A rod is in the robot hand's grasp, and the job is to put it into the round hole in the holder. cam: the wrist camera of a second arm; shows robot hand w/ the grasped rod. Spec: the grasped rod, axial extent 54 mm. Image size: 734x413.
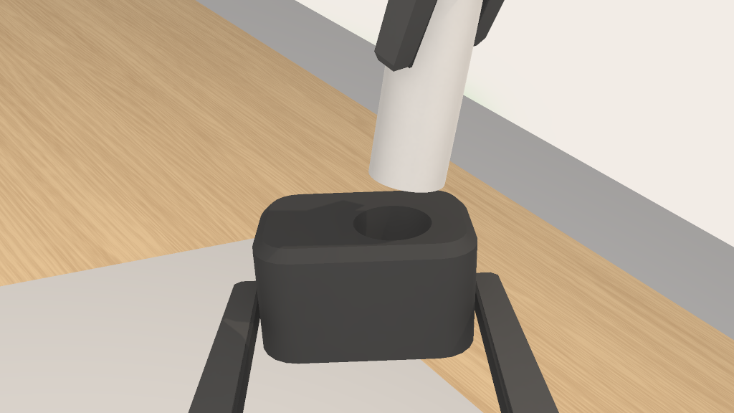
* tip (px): [406, 176]
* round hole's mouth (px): [392, 222]
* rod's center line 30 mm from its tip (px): [435, 18]
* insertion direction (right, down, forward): [0.03, 0.91, 0.42]
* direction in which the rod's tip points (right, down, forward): [-0.14, 0.90, 0.40]
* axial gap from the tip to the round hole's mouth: 10.5 mm
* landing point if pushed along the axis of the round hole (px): [407, 225]

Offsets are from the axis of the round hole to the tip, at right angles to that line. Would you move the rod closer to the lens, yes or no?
No

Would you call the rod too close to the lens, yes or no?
Yes

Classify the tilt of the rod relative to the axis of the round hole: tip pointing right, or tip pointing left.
left

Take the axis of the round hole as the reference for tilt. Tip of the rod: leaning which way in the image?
Left

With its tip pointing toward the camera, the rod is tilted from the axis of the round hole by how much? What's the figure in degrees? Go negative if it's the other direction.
+1.0
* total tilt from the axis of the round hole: 10.0 degrees
